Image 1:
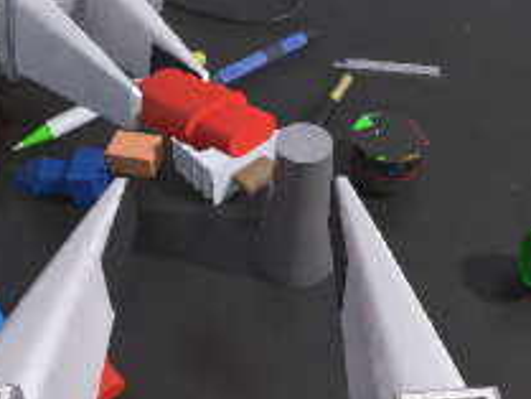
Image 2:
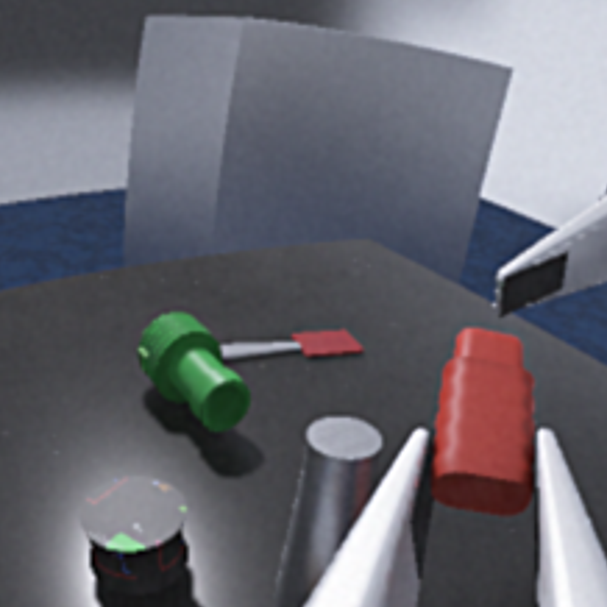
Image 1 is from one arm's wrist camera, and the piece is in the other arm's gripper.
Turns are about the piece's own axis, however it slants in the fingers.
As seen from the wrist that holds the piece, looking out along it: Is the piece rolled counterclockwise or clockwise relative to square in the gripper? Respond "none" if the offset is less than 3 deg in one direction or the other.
Clockwise
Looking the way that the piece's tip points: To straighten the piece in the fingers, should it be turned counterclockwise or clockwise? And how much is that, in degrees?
Counterclockwise, 15 deg
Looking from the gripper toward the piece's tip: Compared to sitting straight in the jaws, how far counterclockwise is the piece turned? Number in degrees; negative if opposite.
-15
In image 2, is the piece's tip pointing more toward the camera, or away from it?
Away
